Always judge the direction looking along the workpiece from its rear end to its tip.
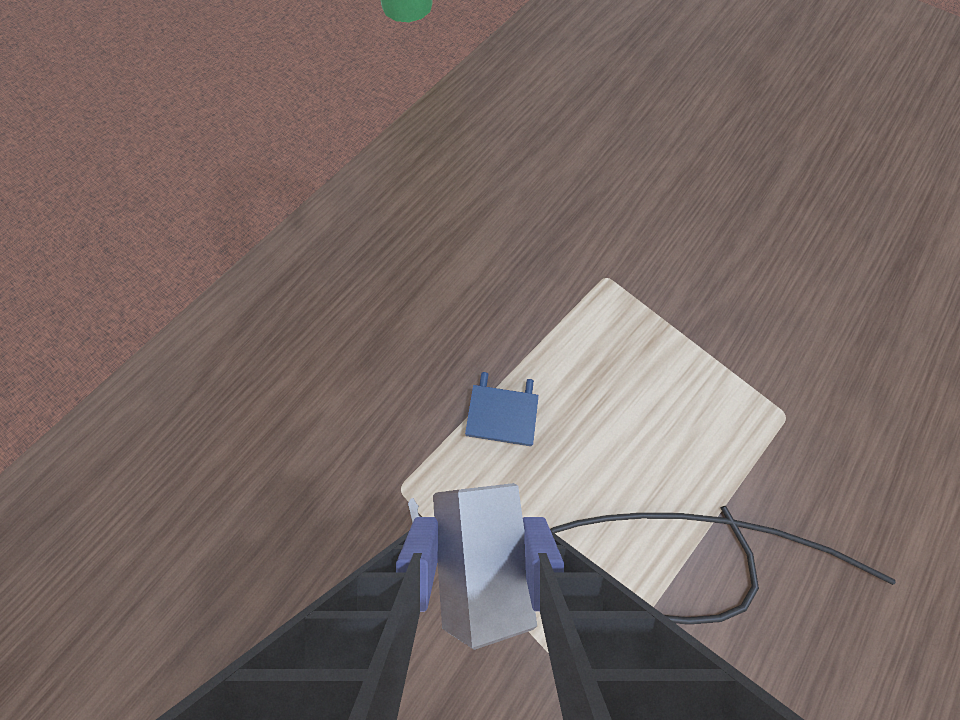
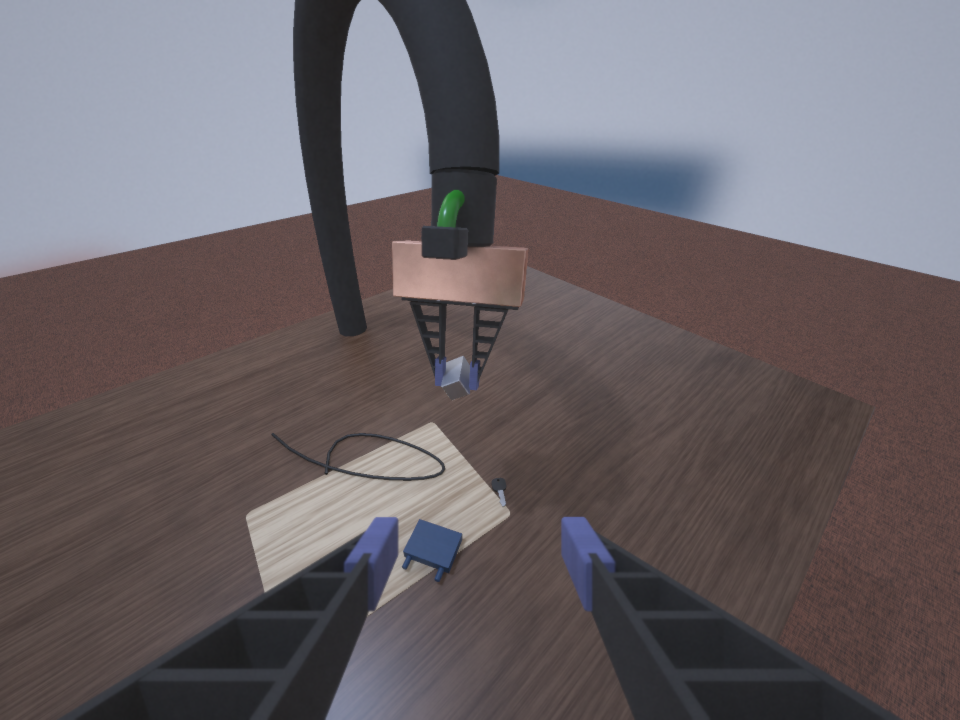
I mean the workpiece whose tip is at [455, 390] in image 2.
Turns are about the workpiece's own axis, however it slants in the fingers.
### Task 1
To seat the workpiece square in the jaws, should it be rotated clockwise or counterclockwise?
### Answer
counterclockwise

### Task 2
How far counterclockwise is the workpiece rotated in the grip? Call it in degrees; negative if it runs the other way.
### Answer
-27.4
